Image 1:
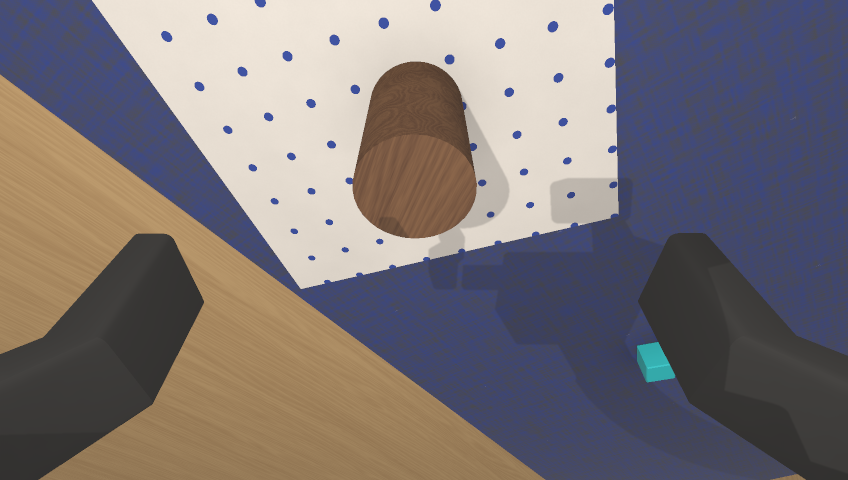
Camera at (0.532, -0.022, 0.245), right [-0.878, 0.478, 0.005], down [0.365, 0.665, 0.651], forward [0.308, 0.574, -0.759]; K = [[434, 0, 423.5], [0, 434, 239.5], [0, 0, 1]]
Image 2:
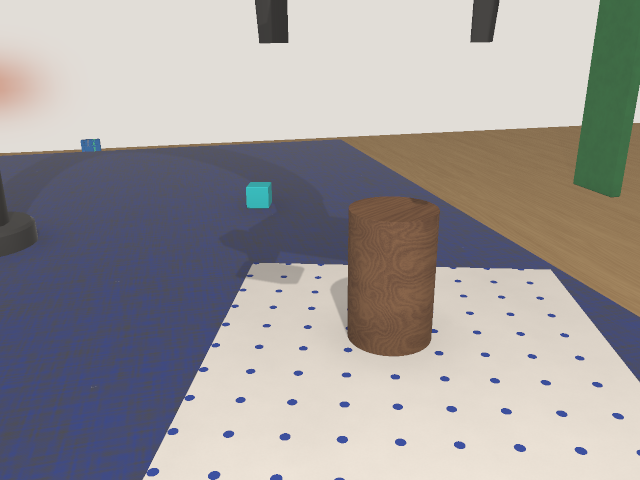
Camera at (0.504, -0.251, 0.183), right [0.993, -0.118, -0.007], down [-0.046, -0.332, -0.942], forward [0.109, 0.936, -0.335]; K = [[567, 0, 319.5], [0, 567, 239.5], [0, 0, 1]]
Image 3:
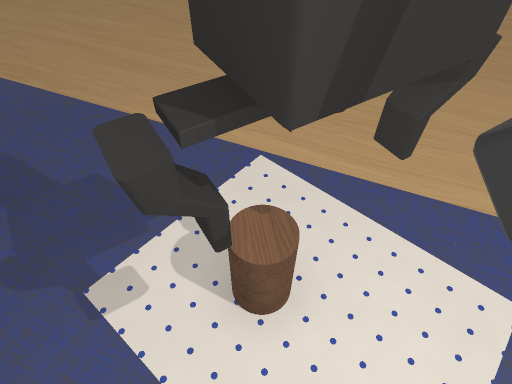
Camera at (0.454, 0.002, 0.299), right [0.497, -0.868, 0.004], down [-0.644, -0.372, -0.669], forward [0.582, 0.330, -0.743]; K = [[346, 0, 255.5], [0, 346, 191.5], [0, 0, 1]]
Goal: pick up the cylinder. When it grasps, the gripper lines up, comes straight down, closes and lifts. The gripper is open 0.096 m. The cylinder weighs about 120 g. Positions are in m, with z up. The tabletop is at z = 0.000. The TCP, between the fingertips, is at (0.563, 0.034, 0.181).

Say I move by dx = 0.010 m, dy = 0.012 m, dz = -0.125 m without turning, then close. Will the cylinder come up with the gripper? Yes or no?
No
